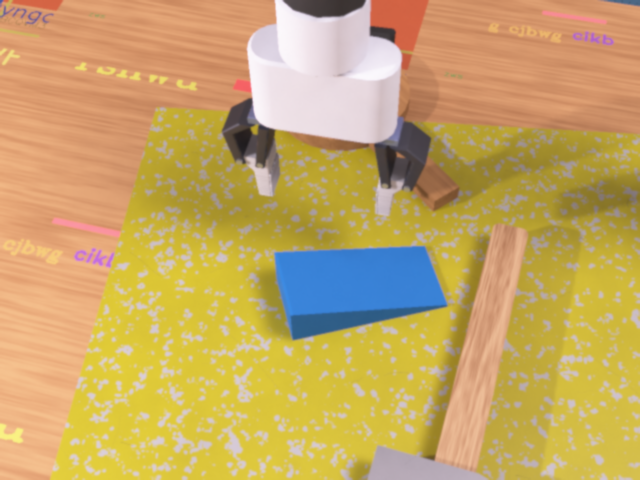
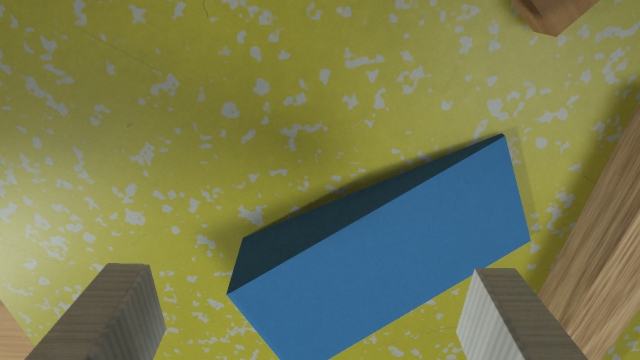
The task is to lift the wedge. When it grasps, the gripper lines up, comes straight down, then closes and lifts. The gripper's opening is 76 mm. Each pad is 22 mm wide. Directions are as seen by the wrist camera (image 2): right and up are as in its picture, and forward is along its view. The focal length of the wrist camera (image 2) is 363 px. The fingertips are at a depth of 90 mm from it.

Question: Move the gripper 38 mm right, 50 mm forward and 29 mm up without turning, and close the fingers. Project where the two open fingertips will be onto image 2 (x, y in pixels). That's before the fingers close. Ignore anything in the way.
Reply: [314, 180] and [510, 183]

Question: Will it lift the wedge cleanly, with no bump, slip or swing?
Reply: No.

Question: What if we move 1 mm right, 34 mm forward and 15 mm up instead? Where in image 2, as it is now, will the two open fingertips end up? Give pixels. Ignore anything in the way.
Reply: [206, 220] and [428, 223]

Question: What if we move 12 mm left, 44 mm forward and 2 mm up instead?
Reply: [179, 254] and [384, 256]
